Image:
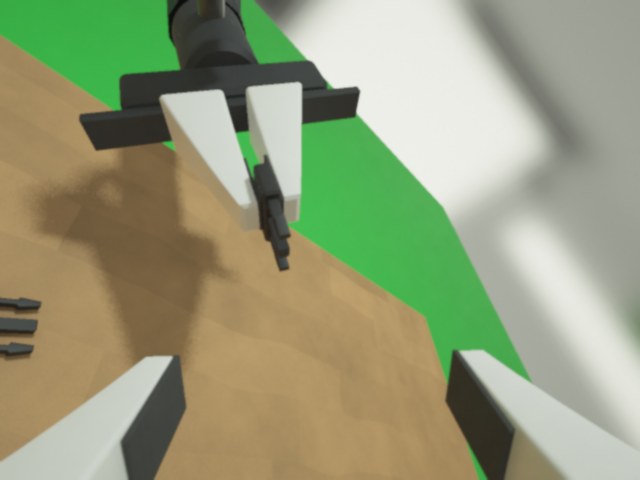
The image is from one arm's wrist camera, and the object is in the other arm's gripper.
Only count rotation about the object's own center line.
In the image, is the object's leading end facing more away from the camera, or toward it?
toward
